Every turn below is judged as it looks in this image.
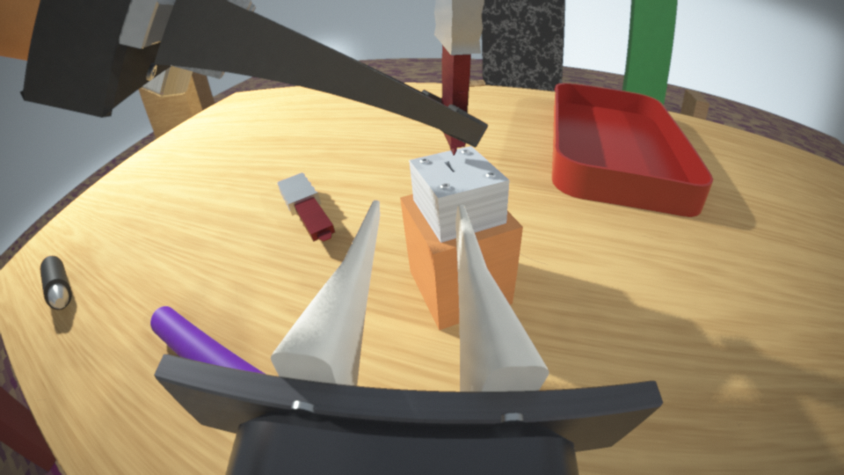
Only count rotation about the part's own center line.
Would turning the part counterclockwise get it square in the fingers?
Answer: yes
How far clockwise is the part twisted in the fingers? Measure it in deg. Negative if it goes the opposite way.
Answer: 12
